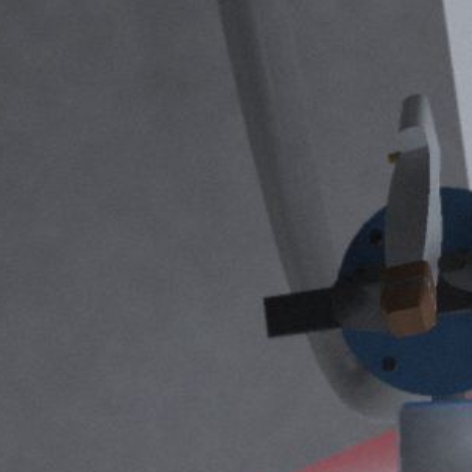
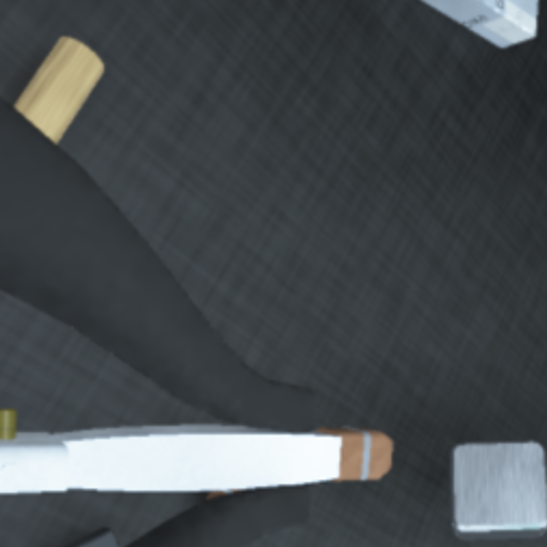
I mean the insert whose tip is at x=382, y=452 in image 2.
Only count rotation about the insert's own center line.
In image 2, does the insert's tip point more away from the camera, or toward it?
Away
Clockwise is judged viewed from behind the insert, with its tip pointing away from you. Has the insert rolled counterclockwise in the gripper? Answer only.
No
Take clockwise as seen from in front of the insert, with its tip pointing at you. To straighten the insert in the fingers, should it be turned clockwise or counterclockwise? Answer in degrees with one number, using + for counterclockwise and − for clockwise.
-7
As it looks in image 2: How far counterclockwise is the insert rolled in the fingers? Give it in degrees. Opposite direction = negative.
-7
